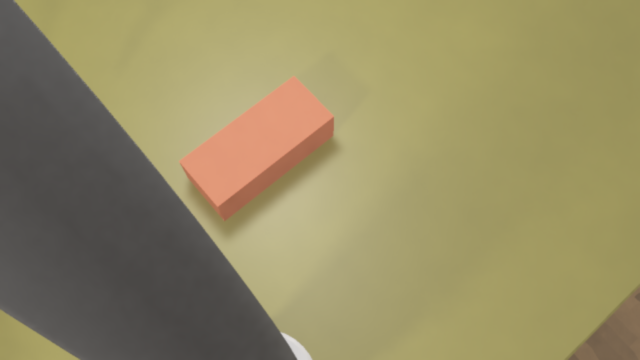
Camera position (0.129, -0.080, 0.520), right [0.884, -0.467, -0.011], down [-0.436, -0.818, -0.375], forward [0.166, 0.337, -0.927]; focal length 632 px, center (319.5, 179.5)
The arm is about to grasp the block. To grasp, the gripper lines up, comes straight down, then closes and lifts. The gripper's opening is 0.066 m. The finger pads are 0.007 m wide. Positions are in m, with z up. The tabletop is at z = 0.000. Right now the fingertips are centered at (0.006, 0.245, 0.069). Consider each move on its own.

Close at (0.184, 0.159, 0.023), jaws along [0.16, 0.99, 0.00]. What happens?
A finger hits the block on the way in.

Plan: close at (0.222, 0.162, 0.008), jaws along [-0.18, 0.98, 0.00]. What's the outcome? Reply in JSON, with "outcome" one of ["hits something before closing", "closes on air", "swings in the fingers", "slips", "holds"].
{"outcome": "holds"}

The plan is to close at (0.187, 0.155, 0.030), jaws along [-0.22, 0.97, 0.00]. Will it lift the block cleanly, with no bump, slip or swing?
Yes.

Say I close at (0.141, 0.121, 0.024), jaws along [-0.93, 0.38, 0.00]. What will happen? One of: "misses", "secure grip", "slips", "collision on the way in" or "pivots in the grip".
slips

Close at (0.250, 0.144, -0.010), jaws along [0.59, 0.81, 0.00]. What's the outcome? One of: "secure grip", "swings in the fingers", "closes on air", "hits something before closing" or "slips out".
hits something before closing

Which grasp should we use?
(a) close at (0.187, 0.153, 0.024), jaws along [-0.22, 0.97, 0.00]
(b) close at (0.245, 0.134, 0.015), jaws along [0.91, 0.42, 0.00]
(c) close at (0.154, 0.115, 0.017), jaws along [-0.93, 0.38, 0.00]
(a)

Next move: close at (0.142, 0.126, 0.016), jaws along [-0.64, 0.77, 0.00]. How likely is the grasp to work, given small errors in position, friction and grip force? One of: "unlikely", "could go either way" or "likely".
unlikely

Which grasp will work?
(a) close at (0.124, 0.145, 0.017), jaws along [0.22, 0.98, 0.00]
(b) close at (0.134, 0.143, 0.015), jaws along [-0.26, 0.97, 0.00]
(b)

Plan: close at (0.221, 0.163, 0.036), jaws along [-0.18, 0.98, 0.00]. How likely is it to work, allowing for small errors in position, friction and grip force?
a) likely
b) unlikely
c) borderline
c
